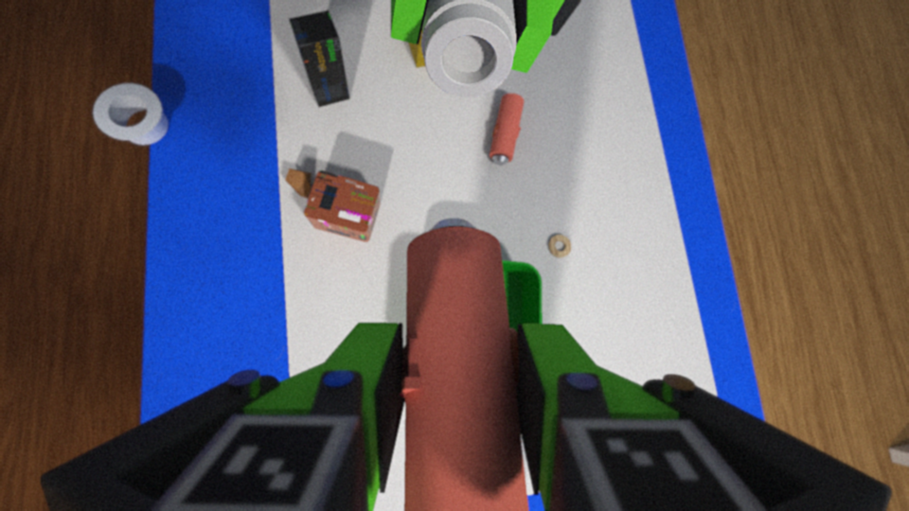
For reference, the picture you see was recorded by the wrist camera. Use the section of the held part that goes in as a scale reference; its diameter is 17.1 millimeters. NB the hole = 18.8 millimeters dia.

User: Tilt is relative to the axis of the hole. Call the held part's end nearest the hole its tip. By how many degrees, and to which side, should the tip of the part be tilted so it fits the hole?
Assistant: 3° to the right
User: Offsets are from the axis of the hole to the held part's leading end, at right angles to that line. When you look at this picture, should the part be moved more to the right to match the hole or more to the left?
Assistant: right
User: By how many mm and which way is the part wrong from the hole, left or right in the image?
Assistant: 5 mm left
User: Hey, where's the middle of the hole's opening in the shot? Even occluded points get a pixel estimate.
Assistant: x=468, y=61
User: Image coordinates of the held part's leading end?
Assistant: x=452, y=228
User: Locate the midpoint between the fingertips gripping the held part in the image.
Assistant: x=459, y=363
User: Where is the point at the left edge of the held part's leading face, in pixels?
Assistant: x=433, y=229
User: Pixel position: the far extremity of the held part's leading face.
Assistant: x=453, y=237
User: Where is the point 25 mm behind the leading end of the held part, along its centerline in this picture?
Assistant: x=457, y=317
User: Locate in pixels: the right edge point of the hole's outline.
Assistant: x=495, y=61
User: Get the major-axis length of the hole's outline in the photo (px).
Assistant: 54
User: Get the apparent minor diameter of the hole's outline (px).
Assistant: 48
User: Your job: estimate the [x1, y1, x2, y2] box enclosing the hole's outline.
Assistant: [442, 36, 495, 84]
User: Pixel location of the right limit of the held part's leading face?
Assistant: x=472, y=227
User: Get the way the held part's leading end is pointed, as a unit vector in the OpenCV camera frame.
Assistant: [-0.04, -0.89, 0.44]
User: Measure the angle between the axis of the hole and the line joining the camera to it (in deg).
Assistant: 36
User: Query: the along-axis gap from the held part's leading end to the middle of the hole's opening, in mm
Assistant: 68
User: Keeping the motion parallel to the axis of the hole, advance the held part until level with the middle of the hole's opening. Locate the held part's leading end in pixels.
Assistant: x=455, y=61
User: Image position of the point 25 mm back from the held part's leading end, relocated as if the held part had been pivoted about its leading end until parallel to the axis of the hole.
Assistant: x=451, y=316
